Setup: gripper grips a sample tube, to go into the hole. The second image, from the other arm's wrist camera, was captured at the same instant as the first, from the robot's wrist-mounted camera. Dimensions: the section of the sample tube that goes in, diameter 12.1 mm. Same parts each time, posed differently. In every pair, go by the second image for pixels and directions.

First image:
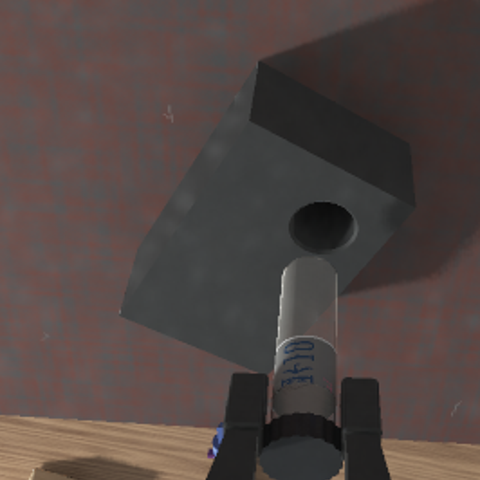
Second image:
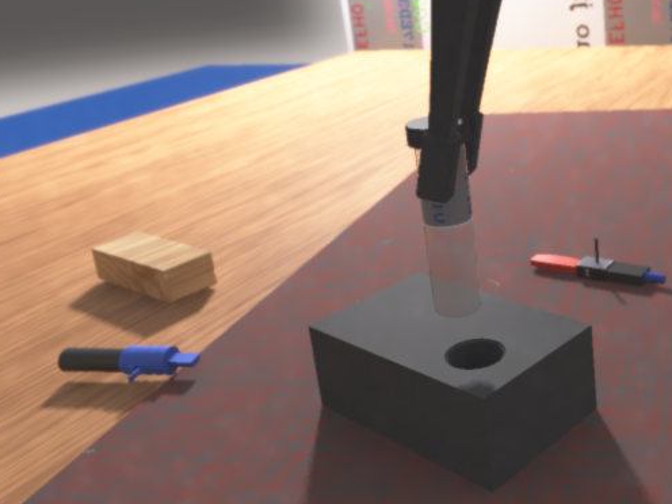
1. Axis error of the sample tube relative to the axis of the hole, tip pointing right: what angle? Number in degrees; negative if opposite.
0
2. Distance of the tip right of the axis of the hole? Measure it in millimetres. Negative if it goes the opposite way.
-3.0
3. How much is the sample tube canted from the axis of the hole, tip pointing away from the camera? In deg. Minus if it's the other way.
0
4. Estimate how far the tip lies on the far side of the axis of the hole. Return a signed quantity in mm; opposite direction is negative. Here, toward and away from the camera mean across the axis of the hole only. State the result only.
+3.6
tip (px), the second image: (458, 308)
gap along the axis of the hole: 11.4 mm

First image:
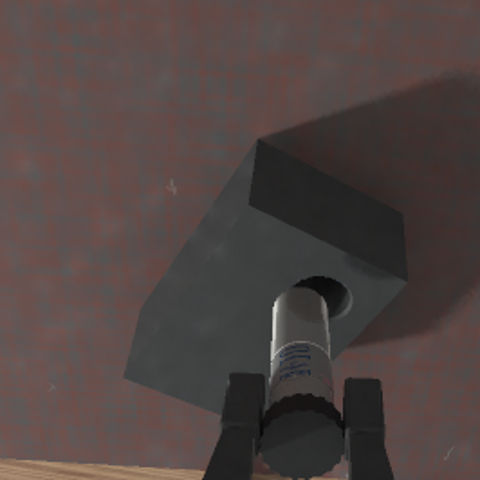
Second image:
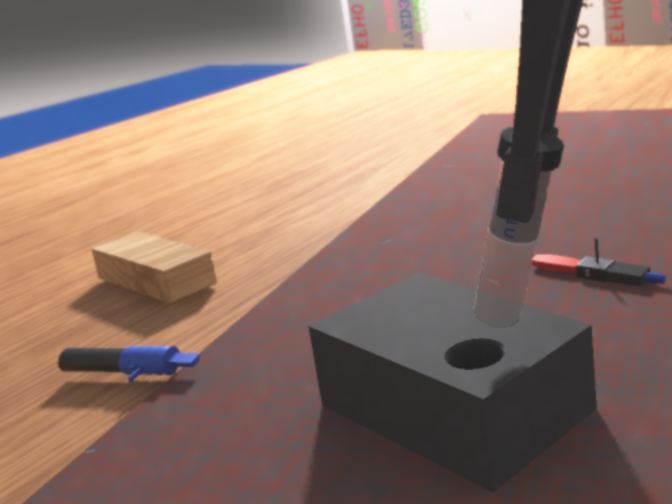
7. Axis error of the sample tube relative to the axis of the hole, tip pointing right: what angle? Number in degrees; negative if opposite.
-15
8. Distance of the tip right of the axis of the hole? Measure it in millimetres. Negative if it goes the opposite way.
+6.3
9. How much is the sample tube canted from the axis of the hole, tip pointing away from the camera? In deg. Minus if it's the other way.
+7
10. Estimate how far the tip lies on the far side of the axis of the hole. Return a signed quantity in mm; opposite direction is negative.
+2.7
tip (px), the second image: (496, 315)
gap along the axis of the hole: 8.5 mm
